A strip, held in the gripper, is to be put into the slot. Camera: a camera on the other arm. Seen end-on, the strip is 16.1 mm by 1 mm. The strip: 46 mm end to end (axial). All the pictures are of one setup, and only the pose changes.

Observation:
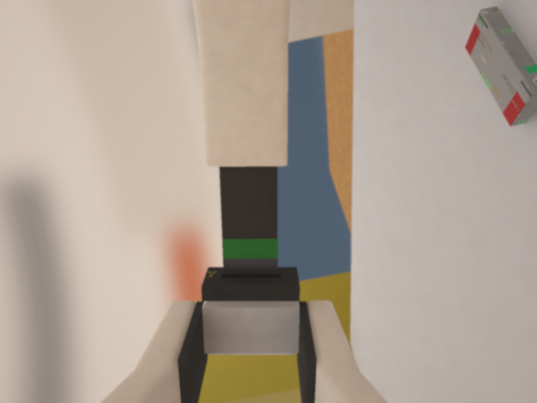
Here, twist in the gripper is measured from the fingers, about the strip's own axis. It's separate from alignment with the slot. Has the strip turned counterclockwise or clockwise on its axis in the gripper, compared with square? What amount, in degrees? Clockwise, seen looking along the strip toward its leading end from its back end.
0°

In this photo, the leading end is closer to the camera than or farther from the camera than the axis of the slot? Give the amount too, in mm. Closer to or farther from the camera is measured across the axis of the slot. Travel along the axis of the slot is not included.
0.0 mm

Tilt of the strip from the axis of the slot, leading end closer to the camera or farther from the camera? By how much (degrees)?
0°

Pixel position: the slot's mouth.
[251, 275]

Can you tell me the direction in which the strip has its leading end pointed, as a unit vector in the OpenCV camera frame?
[0.01, 0.97, 0.25]

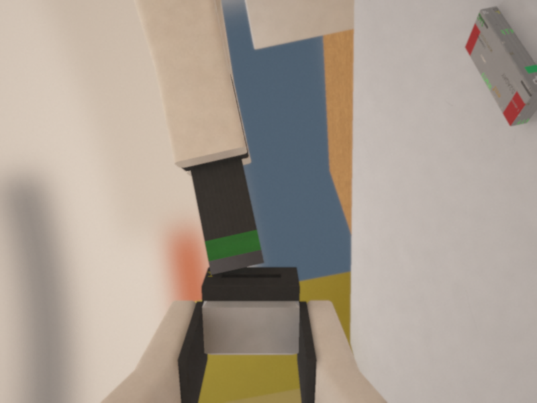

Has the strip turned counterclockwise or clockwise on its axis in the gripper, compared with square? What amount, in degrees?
0°

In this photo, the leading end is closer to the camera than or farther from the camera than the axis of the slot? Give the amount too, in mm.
0.3 mm farther

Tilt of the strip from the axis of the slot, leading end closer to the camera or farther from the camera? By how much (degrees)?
23° closer

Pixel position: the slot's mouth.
[251, 275]

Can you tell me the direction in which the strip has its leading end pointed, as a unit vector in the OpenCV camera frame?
[0.22, 0.97, -0.13]
